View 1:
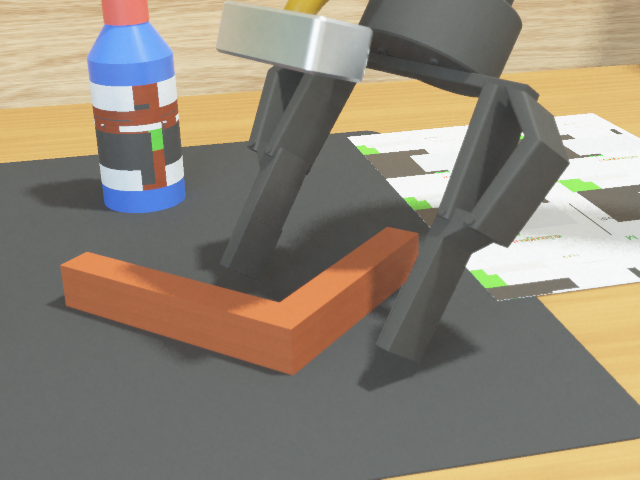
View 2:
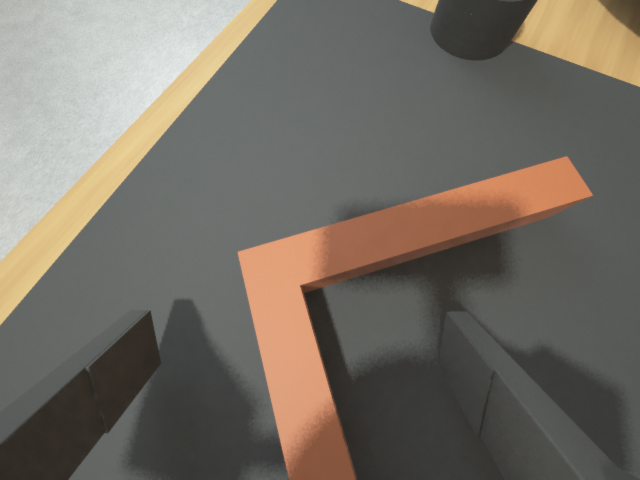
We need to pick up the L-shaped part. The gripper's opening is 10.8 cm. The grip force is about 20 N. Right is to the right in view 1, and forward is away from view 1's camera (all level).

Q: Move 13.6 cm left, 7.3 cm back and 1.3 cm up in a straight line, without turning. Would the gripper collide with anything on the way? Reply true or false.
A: true
